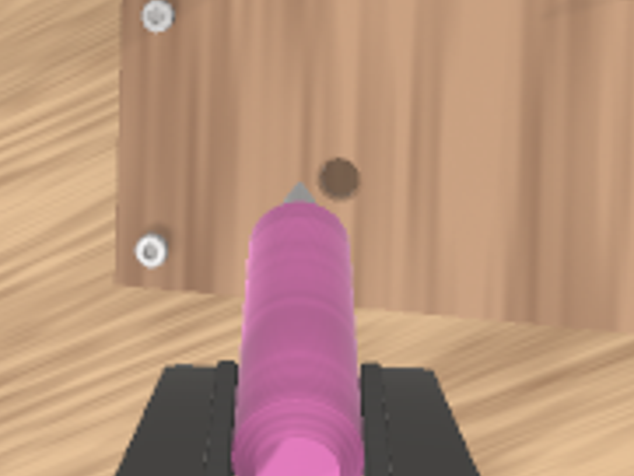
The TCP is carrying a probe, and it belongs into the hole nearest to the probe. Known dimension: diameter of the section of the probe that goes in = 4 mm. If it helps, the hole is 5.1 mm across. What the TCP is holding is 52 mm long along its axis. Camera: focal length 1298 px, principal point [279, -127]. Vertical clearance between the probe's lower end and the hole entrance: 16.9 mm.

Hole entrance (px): [339, 178]
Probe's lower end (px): [299, 183]
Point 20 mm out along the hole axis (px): [312, 217]
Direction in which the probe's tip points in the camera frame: [0.02, -0.22, 0.98]
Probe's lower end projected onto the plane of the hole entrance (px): [323, 154]
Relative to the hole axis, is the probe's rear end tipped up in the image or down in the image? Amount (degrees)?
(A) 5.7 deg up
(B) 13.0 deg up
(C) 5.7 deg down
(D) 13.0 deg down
D
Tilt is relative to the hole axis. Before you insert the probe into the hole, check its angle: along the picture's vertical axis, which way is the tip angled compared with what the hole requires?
Up
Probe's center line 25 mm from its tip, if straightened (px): [253, 240]
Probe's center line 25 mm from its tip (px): [299, 296]
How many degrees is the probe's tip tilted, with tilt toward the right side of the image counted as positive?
-10.3°
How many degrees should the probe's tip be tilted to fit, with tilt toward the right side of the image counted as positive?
10.3°
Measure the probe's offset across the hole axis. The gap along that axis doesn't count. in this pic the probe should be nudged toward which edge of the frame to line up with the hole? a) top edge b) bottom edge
b
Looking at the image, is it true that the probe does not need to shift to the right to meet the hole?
No
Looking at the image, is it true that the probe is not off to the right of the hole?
Yes
